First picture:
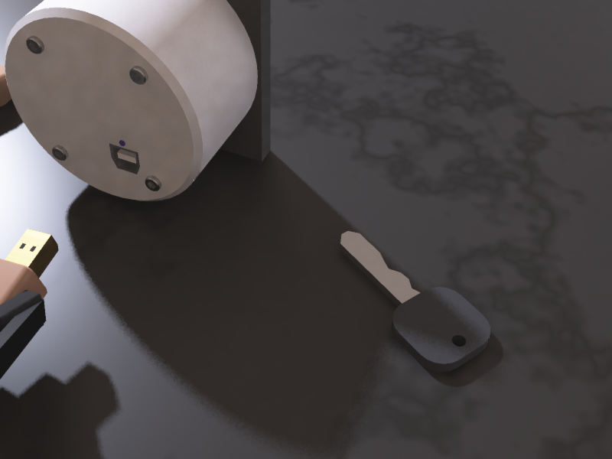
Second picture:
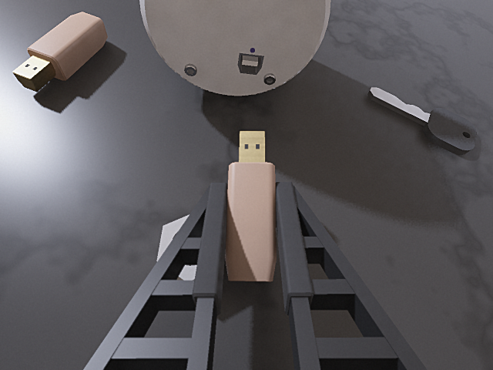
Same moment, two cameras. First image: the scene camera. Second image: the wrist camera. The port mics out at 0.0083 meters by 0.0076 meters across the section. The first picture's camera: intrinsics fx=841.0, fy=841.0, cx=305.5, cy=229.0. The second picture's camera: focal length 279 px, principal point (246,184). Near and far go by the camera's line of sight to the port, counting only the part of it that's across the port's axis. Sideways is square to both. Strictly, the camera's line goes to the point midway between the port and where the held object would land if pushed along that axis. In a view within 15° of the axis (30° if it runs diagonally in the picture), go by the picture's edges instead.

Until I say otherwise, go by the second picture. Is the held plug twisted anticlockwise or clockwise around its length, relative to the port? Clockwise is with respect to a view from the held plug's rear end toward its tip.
anticlockwise

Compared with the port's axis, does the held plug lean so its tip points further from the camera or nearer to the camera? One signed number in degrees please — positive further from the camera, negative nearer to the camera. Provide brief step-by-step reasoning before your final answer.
If it were straight, the held plug would be seen about 51° from end-on
It's seen about 61° from end-on
Its rear end leans 61 - 51 = 10° further from the camera, so its tip points nearer to the camera
Answer: -10

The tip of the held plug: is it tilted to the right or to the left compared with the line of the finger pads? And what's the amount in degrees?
1° right

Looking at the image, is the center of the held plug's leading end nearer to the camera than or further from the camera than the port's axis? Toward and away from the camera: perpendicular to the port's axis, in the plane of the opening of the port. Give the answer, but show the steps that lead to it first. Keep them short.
The second picture: tip at (252,136), port at (250,64)
The first picture: tip at (45,239), port at (125,159)
Let g be the gap along the axis, d the offset away from the second picture's camera, and s the offset to the right in the second picture
s ≈ 0.5 mm
In the second picture it looks 22.0 mm out along the axis: 0.6 g + 0.8 d = 22.0
In the first picture it looks -1.6 mm across the axis (right is positive): 0.71 d + 0.7 s = -1.6
Solving: g = 40.3 mm, d = -2.7 mm
Answer: nearer

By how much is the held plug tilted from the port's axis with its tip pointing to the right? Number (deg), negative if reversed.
1

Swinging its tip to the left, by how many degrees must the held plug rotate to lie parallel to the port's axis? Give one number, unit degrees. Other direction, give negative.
1
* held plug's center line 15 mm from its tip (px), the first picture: (14,283)
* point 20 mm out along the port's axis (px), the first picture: (88,200)
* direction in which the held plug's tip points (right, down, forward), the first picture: [0.39, -0.76, 0.52]
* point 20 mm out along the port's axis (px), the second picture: (250,99)
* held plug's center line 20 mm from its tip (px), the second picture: (251,193)
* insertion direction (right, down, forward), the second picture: [0.00, -0.87, 0.49]
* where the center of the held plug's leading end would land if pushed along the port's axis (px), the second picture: (251,58)
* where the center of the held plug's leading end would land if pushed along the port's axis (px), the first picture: (124,152)

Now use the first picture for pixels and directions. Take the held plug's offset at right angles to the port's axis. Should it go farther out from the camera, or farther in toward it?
Farther out from the camera, 2.2 mm.

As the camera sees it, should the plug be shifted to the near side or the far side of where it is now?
the far side
